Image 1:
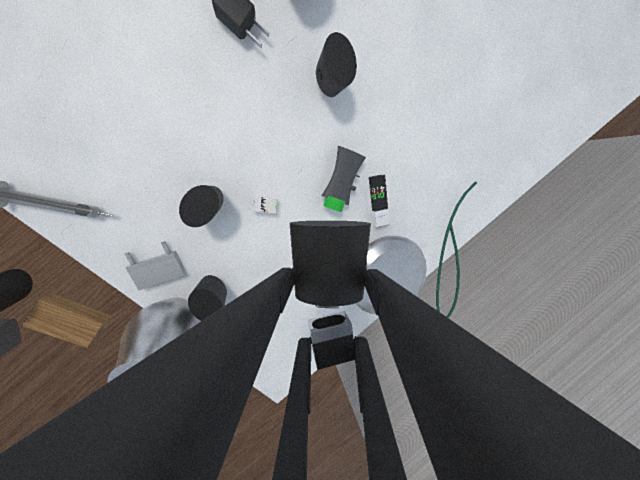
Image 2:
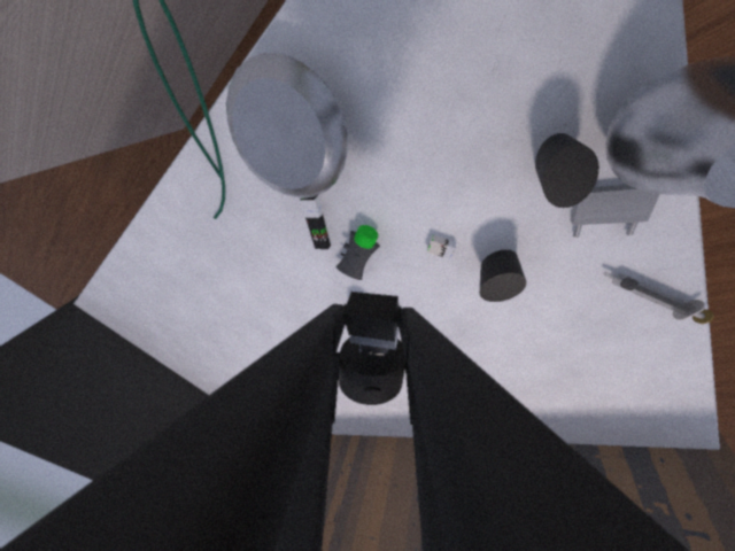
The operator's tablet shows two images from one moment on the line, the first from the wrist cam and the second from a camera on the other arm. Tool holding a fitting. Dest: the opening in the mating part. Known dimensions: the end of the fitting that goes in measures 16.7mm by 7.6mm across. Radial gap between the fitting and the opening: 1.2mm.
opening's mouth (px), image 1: (328, 321)
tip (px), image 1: (329, 305)
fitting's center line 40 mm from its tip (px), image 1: (329, 235)
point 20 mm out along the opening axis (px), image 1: (323, 289)
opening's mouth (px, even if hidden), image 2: (375, 334)
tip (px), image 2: (374, 347)
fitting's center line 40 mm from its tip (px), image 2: (371, 376)
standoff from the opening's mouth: 10.6 mm
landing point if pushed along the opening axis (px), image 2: (372, 336)
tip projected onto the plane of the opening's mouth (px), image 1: (331, 322)

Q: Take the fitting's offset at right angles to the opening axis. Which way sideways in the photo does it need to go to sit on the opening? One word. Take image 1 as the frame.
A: left

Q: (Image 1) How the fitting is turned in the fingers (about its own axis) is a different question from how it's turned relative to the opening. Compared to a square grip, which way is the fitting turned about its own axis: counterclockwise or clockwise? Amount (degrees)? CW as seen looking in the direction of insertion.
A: 0°

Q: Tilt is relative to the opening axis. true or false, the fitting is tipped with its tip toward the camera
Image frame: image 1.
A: true

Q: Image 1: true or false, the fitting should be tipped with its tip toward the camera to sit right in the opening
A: false

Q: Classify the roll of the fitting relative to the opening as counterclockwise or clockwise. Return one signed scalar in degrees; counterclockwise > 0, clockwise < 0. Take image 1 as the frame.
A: -13

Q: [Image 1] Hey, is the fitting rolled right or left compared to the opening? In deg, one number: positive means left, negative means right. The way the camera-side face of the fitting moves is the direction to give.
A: +13

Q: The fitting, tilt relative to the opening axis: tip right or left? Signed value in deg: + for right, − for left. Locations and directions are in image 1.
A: -9
